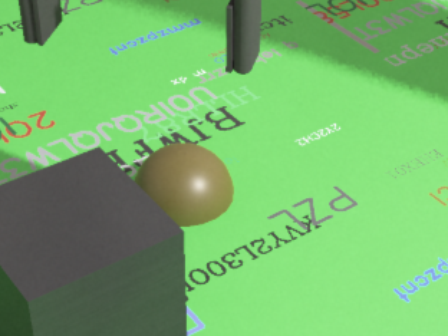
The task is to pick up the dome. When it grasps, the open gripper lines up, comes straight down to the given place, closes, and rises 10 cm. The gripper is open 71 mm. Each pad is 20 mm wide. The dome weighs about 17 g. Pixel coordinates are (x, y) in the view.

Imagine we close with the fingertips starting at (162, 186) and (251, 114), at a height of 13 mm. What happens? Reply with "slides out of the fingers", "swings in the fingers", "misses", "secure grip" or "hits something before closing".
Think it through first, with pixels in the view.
Way in: a finger hits the dome at (164, 180).
Answer: hits something before closing
